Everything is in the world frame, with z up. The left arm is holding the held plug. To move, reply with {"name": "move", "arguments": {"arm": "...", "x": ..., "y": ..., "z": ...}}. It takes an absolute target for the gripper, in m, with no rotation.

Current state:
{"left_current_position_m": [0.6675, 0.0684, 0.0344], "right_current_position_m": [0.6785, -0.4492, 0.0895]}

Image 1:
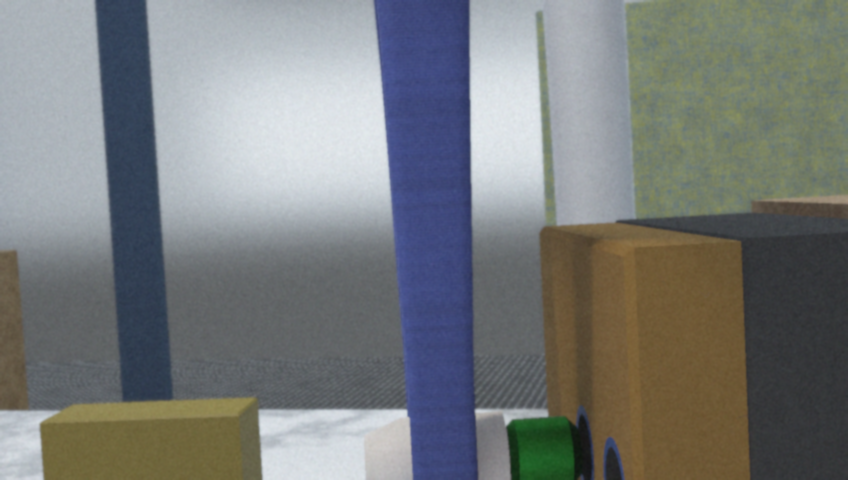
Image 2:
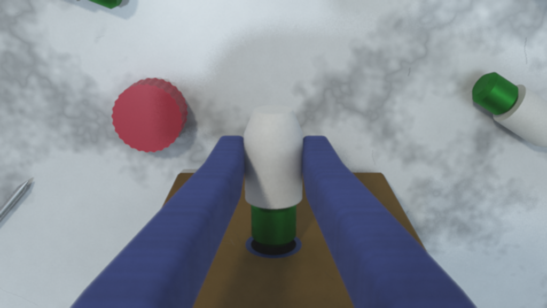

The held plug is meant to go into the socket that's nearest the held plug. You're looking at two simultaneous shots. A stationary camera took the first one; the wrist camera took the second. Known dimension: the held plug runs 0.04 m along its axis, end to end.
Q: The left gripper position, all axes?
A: [0.6675, 0.0684, 0.0344]
